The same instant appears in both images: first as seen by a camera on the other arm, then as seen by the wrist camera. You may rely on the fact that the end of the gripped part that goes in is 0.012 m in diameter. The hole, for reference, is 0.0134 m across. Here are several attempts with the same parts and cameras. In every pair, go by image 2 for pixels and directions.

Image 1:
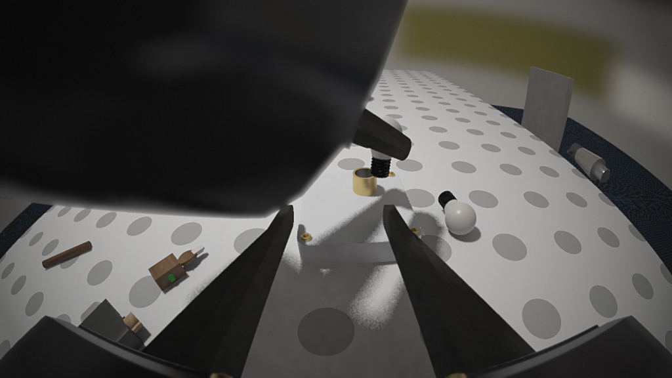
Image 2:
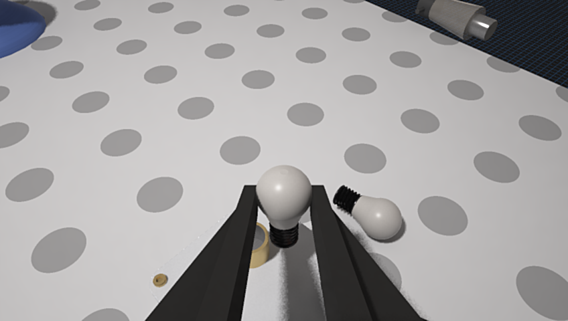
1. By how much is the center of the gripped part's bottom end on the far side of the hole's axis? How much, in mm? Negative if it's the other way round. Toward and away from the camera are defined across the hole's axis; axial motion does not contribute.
-5.3
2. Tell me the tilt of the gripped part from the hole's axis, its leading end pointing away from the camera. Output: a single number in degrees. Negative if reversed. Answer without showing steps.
-8
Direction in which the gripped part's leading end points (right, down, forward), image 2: [0.00, 0.78, 0.63]
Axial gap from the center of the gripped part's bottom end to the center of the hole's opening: 5.7 mm

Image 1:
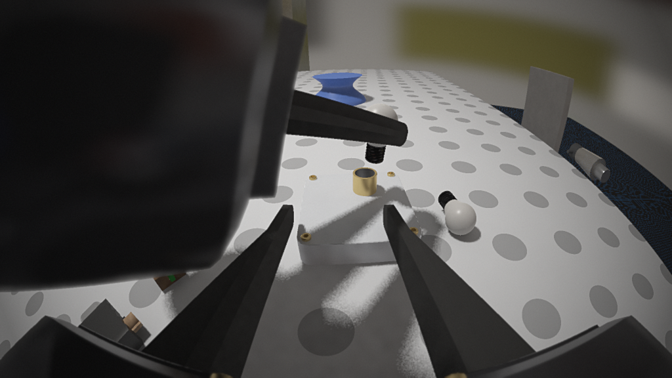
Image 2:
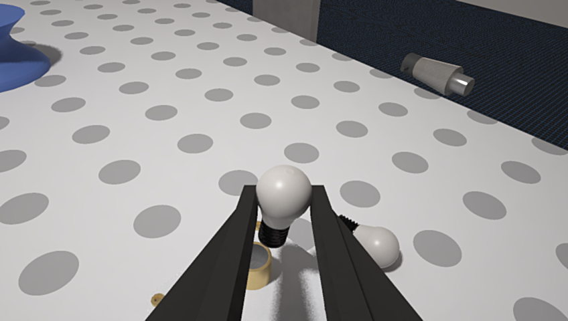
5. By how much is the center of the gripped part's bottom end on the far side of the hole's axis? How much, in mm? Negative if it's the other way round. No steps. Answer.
-0.5
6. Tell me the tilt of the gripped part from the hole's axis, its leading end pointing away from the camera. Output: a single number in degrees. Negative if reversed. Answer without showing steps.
1
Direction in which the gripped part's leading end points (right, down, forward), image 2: [-0.20, 0.78, 0.59]
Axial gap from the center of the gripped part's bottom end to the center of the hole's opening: 12.5 mm

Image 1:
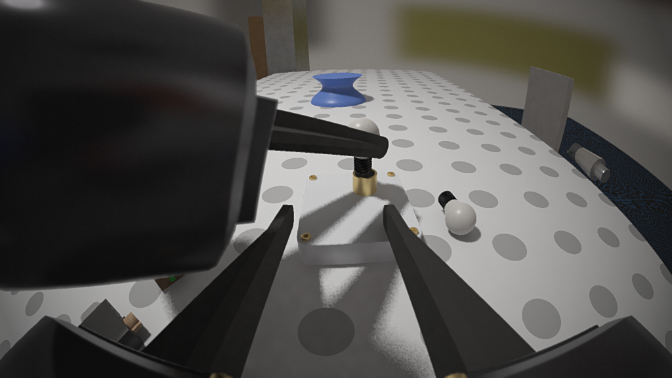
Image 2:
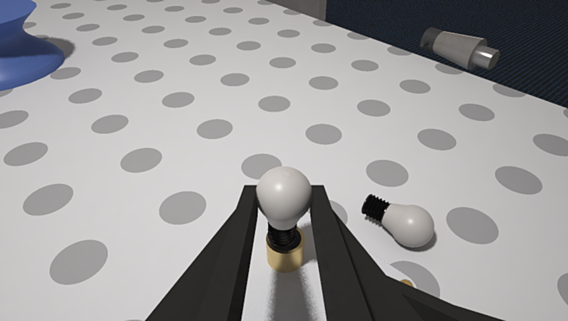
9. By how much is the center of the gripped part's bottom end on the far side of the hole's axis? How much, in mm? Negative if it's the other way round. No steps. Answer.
-0.3
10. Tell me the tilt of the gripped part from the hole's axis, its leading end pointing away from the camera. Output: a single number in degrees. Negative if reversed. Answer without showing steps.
3
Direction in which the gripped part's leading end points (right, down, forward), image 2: [-0.03, 0.74, 0.67]
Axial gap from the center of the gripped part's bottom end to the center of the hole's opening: 1.5 mm

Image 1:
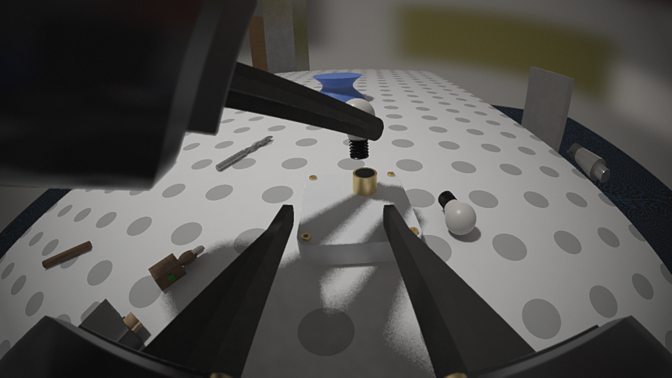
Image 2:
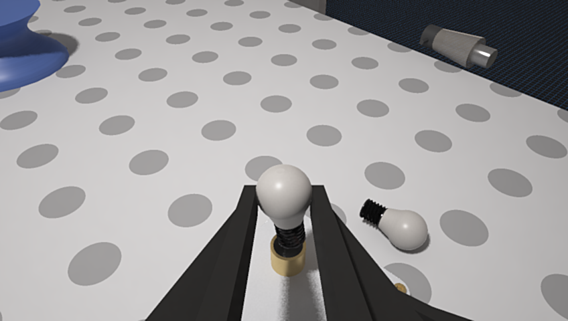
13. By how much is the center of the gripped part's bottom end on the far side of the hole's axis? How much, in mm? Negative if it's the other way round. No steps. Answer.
-6.7
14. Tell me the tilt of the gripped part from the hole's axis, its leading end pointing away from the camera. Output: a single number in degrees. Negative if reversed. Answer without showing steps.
-4
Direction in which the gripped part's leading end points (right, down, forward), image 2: [0.12, 0.79, 0.60]
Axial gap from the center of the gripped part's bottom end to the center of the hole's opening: 14.1 mm

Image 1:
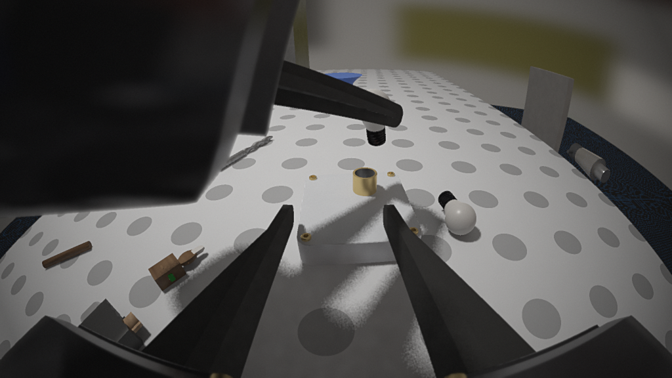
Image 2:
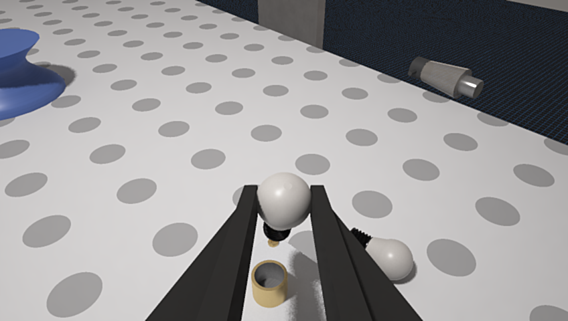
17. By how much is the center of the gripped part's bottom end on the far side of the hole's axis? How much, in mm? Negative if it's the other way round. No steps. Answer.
7.2
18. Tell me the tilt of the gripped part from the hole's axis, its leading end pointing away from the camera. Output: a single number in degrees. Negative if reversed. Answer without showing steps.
18
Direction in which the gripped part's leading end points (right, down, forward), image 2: [-0.12, 0.57, 0.81]
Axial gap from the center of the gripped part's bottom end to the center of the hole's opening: 21.4 mm

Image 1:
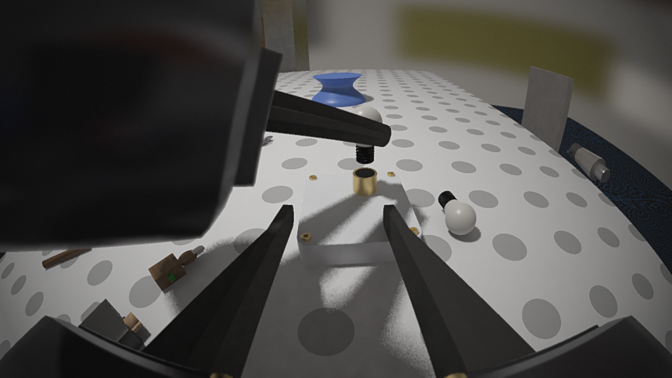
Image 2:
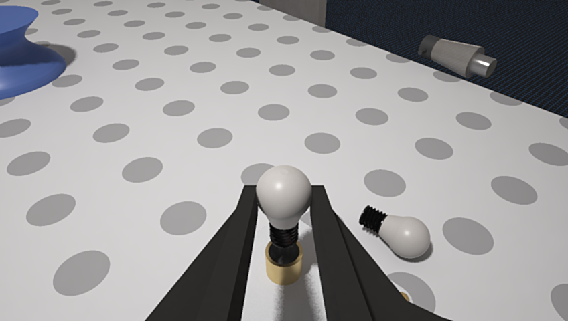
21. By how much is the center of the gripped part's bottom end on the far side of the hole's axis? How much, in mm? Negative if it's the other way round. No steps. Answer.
0.0
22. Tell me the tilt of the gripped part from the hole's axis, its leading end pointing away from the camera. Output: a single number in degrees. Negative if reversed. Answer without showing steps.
0
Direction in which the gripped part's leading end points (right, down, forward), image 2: [0.00, 0.78, 0.63]
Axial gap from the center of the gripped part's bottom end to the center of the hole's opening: 8.9 mm
